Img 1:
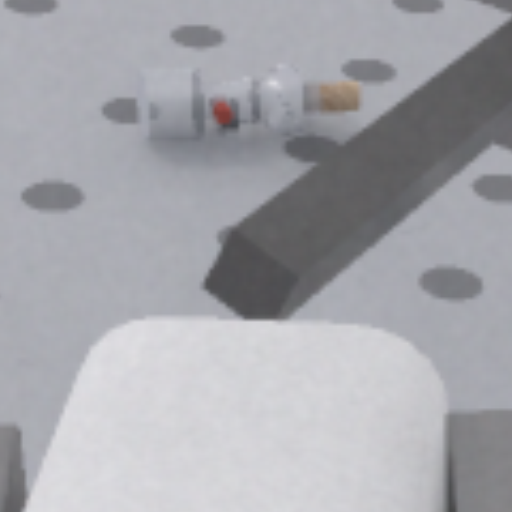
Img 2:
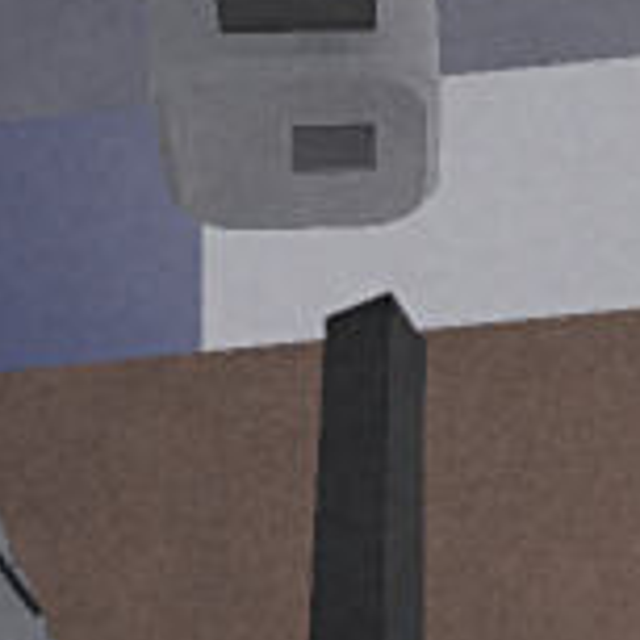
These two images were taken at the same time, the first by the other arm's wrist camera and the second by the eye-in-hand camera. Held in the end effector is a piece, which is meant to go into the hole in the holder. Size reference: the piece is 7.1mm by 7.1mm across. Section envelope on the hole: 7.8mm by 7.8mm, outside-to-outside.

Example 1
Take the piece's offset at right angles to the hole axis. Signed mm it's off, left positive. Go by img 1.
5.5 mm
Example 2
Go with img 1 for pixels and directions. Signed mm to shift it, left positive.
-5.5 mm
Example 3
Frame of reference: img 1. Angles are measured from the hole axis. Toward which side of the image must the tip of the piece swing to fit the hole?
Right
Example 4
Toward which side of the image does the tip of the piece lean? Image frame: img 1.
Left
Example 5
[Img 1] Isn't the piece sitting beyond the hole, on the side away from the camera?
No
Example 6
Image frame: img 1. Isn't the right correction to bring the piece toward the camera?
No
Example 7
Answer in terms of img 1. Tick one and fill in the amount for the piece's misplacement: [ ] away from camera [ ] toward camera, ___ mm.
Toward camera, 2.1 mm
